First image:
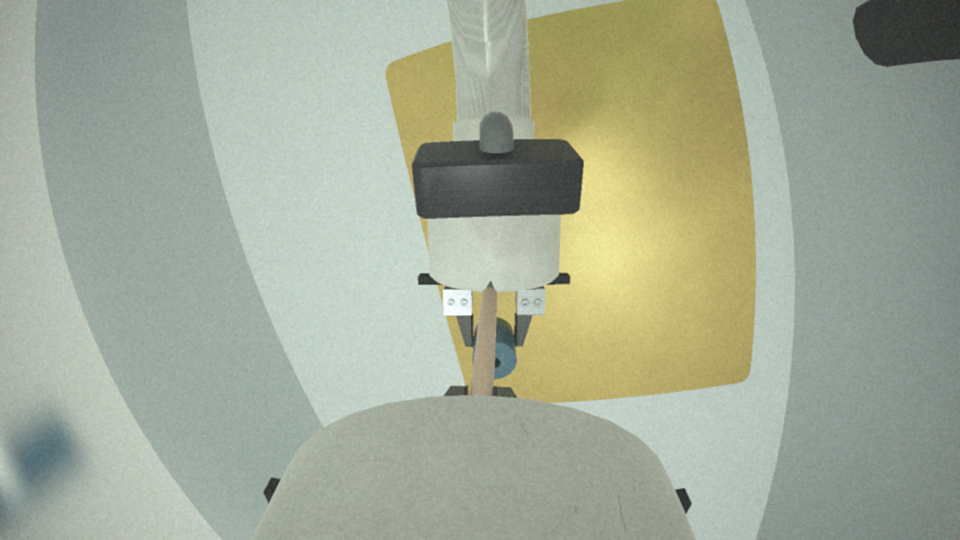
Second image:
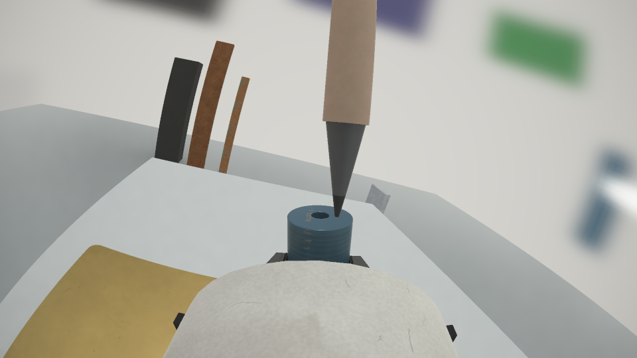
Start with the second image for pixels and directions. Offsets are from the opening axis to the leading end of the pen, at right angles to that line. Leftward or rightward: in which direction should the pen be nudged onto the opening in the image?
Leftward
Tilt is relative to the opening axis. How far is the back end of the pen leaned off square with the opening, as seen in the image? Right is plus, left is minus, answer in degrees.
2°
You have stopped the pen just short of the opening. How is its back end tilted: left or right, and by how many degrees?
Right, 2°
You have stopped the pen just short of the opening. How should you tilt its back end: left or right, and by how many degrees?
Left, 2°
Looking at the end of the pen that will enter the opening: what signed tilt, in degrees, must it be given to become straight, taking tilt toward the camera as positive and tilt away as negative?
-2°
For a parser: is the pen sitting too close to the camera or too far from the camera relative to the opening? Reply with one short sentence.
It is too close to the camera.
